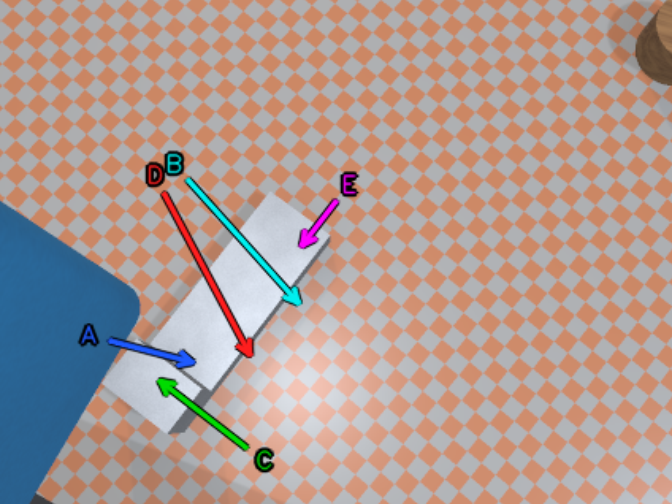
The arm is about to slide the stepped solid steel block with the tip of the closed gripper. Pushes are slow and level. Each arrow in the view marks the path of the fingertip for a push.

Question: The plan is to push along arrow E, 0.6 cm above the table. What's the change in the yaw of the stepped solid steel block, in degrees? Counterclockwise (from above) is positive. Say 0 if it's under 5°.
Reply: 0
